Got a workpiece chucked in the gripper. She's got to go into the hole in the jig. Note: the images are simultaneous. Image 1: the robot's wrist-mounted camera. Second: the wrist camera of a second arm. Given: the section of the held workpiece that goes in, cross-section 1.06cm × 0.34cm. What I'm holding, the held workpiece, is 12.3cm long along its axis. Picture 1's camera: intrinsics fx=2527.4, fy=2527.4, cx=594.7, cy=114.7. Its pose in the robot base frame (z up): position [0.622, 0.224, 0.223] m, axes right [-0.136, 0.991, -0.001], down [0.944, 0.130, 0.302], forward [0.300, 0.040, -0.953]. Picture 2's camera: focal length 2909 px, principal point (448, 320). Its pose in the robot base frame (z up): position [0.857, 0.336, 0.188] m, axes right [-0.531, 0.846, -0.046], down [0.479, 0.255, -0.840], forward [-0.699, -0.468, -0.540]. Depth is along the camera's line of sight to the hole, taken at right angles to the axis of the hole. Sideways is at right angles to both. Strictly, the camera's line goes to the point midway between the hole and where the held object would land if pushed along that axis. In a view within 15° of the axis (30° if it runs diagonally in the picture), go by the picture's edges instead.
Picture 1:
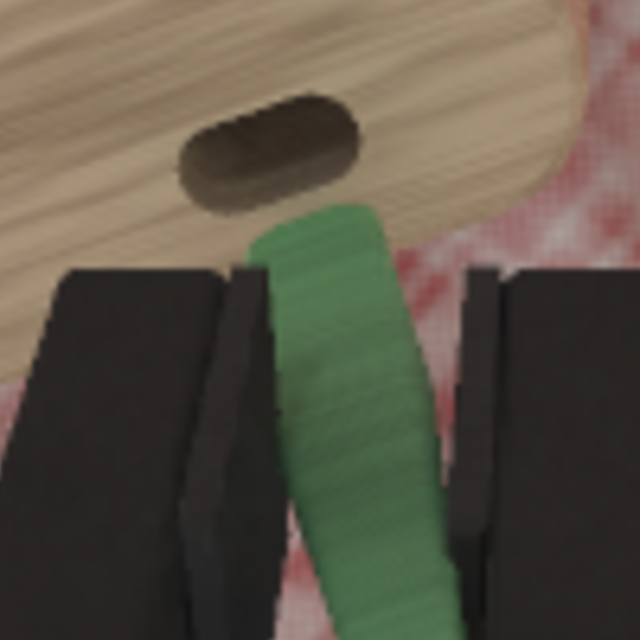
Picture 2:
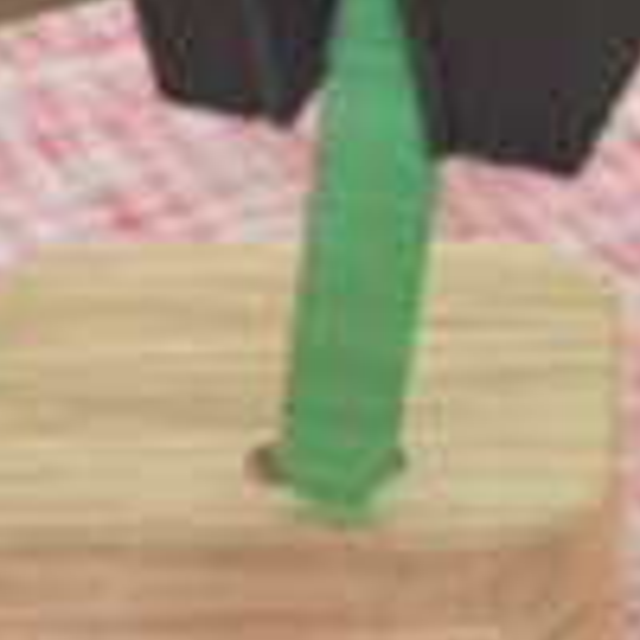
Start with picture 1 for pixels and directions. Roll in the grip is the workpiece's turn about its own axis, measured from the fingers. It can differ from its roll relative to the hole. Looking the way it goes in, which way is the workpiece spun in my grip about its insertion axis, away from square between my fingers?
Counterclockwise

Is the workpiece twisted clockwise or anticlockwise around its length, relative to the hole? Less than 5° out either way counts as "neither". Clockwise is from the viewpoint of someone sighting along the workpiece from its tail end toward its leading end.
neither

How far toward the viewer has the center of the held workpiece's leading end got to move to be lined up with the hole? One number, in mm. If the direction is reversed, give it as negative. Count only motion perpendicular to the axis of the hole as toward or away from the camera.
4.2

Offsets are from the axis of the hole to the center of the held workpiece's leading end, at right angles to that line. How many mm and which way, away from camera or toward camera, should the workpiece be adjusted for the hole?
4.2 mm toward the camera.

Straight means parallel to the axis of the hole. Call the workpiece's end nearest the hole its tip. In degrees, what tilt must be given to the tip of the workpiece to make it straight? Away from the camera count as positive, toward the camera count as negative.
-7°

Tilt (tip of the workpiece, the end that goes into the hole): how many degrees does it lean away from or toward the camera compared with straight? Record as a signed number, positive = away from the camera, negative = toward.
7°

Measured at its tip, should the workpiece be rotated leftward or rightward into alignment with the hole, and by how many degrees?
Rightward, 8°

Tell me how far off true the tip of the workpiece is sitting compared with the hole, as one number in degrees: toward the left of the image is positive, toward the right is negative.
8°
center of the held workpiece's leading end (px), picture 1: (309, 226)
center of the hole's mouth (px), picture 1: (269, 155)
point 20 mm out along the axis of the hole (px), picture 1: (233, 246)
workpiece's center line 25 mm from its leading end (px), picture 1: (332, 326)
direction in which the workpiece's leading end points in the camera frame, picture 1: [-0.17, -0.23, 0.96]
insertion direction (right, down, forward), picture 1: [0.00, -0.30, 0.95]
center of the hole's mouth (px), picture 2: (326, 462)
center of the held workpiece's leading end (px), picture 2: (328, 497)
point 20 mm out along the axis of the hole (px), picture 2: (310, 272)
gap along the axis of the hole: 0.7 mm
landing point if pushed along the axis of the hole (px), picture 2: (329, 504)
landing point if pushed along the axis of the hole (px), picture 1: (311, 223)
